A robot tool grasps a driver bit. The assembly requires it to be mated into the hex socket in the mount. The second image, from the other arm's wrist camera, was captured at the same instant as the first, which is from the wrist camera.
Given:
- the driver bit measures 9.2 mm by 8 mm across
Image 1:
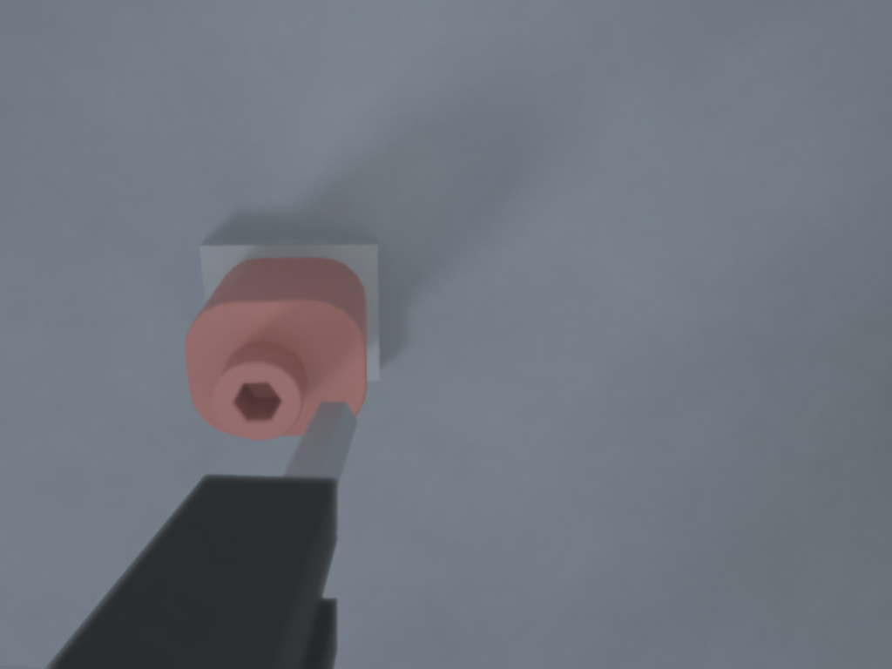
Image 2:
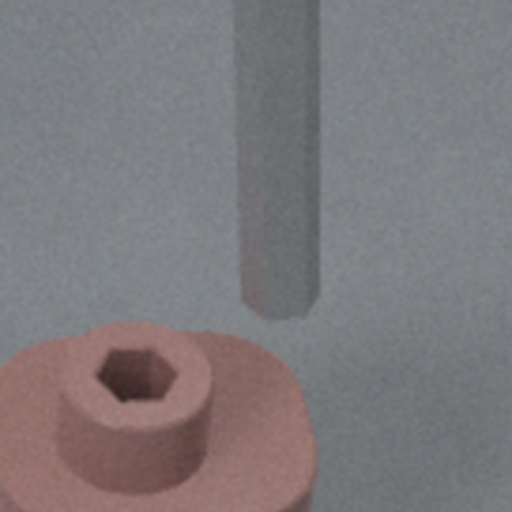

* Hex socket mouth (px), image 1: (257, 402)
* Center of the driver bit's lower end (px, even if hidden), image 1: (334, 420)
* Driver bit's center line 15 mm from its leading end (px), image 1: (321, 451)
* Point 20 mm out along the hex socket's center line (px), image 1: (241, 452)
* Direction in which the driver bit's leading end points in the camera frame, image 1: [-0.01, -0.24, 0.97]
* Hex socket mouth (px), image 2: (137, 372)
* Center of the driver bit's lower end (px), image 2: (280, 301)
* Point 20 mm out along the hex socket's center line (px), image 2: (148, 243)
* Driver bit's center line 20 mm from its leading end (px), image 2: (278, 154)
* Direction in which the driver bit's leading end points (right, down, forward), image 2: [0.02, 0.75, 0.66]
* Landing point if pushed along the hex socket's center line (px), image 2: (271, 362)
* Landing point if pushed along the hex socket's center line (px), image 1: (336, 397)
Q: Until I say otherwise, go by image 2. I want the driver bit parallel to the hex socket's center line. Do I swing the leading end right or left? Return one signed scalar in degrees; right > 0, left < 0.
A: -7.0
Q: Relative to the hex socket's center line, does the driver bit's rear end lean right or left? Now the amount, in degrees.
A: 7.0 degrees left
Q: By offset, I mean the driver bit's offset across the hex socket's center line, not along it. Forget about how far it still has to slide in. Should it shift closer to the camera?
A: Yes
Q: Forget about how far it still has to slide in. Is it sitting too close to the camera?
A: No
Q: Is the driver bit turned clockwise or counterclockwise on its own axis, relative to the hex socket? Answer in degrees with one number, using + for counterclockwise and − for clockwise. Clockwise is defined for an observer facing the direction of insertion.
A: -1.5
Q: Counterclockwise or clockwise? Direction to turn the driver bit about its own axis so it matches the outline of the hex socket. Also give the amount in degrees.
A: 1.5 degrees counterclockwise
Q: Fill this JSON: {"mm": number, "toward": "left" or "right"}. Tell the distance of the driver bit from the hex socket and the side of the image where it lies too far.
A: {"mm": 15.4, "toward": "right"}
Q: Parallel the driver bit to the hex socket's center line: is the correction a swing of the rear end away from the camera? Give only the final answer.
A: No
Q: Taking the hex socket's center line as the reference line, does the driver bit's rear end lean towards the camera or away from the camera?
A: Away
